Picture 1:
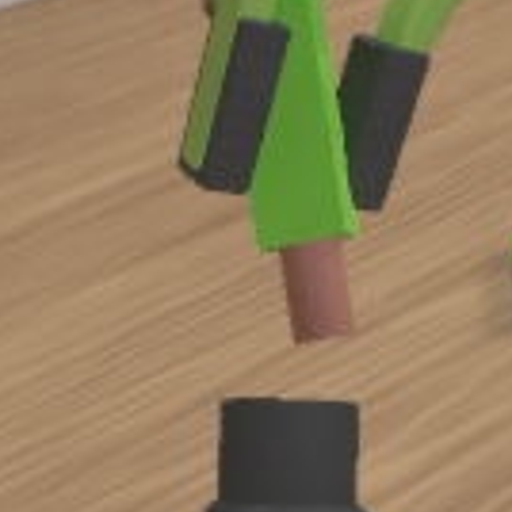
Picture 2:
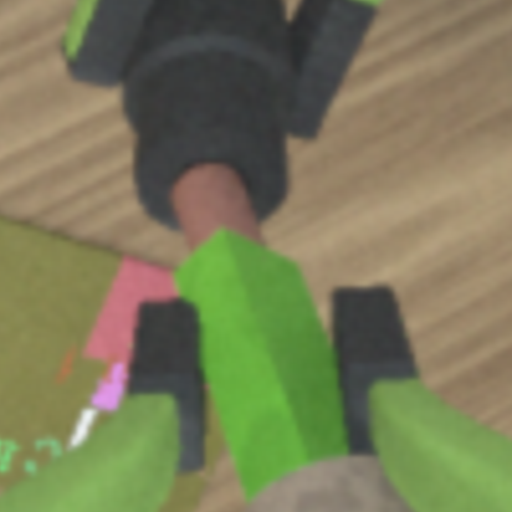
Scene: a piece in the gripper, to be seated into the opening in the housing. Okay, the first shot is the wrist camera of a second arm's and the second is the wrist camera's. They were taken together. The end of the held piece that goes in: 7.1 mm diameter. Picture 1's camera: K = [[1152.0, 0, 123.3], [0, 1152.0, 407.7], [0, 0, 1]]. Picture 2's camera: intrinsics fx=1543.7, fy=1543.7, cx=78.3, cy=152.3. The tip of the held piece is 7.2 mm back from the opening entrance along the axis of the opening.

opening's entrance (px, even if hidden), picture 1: x=289, y=401
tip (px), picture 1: x=324, y=338
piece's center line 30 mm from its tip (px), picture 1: x=282, y=79
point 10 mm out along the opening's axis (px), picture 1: x=291, y=319
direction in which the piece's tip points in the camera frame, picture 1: [0.17, 0.98, 0.06]
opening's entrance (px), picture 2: x=212, y=184
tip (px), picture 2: x=205, y=188
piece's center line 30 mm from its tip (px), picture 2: x=293, y=424
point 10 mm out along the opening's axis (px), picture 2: x=215, y=254
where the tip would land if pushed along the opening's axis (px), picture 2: x=203, y=139
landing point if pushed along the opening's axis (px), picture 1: x=322, y=400
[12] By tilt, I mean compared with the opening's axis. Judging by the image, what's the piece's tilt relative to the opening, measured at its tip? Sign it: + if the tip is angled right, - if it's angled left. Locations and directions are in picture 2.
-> -13°
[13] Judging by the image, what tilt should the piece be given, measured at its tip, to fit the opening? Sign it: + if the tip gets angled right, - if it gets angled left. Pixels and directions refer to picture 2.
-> 13°
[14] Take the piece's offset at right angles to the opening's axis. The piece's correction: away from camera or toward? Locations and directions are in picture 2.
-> Away from the camera.
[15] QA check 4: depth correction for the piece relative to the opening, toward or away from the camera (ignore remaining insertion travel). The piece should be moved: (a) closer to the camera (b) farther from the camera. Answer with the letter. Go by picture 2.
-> b
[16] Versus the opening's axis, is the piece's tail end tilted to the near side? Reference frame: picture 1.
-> yes
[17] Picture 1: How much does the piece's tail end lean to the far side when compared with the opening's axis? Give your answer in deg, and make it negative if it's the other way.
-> -7
